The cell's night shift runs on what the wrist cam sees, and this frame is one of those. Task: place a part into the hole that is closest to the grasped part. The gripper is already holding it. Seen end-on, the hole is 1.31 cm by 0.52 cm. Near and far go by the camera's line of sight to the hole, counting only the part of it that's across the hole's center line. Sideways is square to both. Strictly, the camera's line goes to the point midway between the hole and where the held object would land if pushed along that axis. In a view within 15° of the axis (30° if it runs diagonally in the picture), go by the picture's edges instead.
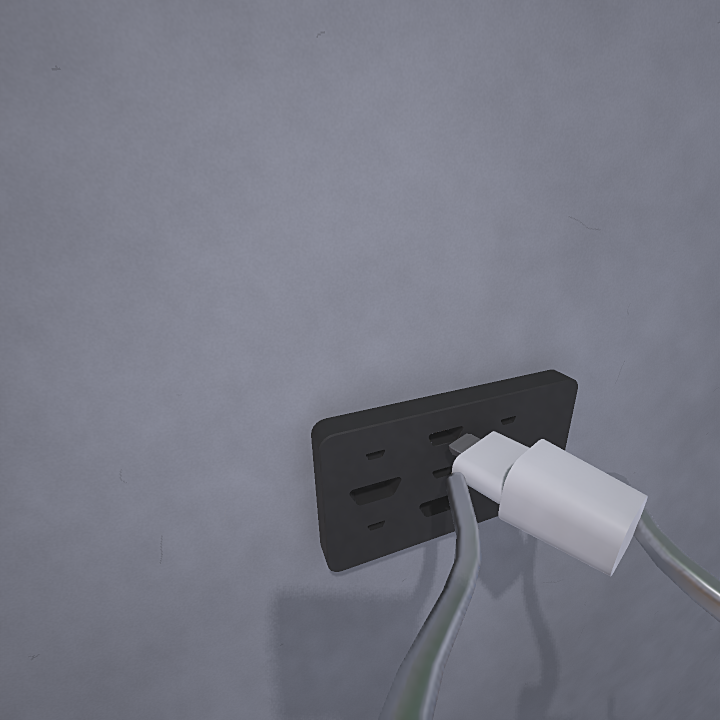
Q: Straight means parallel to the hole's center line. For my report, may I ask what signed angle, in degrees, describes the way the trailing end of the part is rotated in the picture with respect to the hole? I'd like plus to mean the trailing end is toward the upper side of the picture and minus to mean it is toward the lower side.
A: +15°

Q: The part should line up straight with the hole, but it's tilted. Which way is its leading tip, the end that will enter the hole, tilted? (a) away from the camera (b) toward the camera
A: b

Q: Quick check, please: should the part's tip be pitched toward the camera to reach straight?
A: No

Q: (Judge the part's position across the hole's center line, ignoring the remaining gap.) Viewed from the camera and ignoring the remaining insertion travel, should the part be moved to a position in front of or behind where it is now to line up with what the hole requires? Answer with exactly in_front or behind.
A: in_front

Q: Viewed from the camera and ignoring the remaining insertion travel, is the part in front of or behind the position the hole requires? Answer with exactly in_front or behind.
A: behind

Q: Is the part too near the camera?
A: No
